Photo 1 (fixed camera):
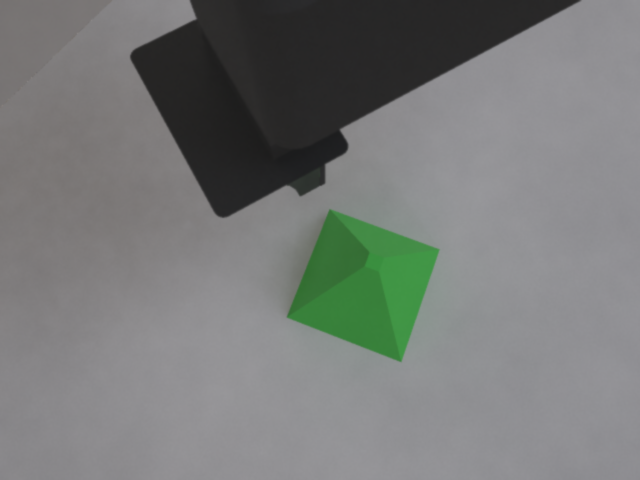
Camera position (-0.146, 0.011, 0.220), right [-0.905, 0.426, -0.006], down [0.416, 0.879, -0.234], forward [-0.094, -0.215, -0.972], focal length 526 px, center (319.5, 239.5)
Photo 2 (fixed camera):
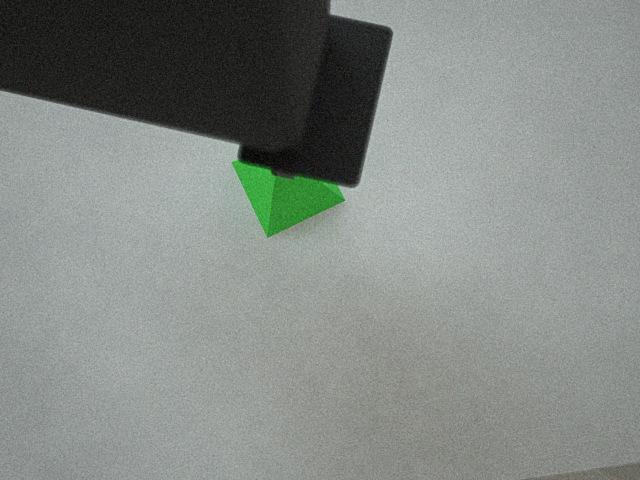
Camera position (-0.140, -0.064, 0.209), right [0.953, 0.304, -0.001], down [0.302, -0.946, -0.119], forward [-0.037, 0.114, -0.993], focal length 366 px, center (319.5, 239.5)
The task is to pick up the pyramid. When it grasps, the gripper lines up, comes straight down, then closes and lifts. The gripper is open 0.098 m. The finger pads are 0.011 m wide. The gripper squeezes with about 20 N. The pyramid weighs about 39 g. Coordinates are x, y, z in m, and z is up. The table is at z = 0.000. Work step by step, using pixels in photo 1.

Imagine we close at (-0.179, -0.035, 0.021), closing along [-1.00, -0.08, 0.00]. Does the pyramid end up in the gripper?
Open fingertips: (240, 281) and (455, 161)
Their height above the table: 0.021 m
Way in: clear.
The fingers overlap it by 0.006 m from their tips.
They meet a corner or a slope.
That's too steep for friction to hold.
Answer: No
